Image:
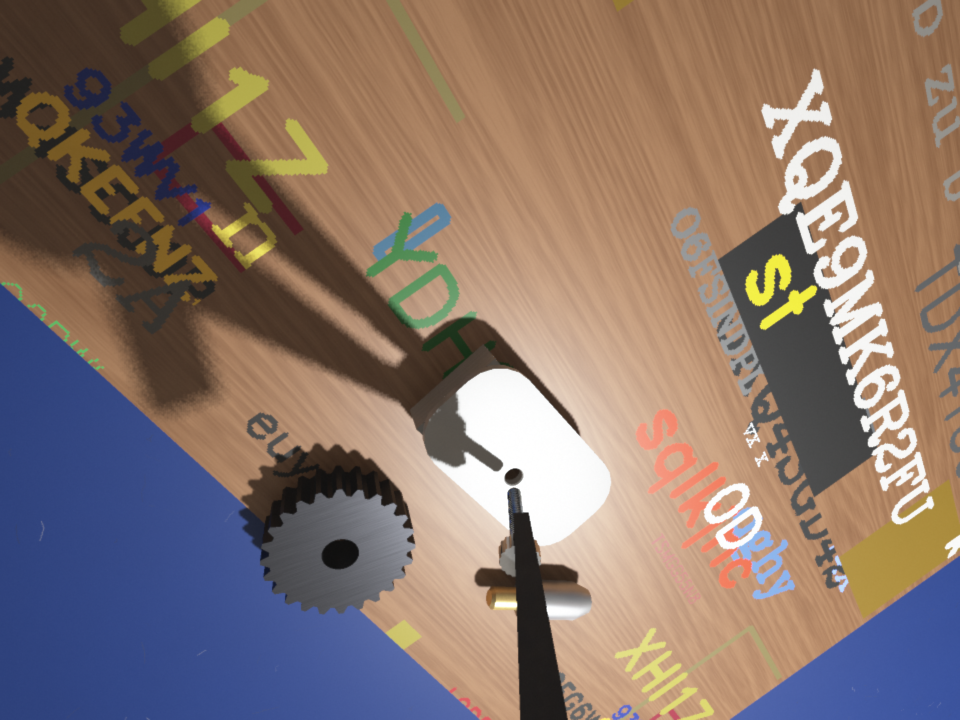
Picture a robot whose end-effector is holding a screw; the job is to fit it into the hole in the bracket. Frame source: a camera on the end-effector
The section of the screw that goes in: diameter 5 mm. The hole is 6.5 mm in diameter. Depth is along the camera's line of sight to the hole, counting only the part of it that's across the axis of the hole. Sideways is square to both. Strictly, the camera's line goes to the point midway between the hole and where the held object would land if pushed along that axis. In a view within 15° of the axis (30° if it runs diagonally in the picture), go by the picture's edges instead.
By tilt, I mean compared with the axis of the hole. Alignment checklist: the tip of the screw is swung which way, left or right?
right
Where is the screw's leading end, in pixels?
[514, 492]
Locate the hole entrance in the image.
[513, 476]
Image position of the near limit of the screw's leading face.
[511, 487]
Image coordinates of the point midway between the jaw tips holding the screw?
[523, 546]
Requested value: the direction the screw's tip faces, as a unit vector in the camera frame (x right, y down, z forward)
[0.00, -0.41, 0.91]
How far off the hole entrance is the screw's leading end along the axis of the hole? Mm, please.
8.7 mm
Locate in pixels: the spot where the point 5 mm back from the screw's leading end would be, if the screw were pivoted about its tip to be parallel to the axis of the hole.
[518, 501]
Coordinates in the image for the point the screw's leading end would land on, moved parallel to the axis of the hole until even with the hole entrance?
[506, 478]
